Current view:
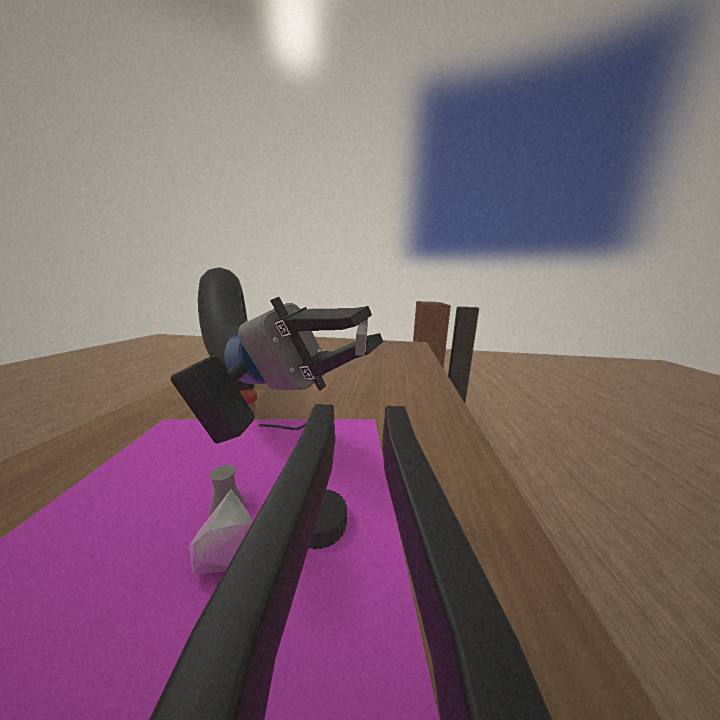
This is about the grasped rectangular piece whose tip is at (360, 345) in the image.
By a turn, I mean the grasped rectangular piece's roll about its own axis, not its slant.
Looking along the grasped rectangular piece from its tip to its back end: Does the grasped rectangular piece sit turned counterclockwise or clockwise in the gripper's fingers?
Clockwise
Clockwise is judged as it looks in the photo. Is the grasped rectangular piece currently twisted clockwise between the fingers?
Yes
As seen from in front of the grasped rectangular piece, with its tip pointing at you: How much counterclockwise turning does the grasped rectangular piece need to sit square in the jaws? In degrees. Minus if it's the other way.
25
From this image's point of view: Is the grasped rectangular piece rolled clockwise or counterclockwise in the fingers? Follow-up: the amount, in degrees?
Clockwise, 25 degrees
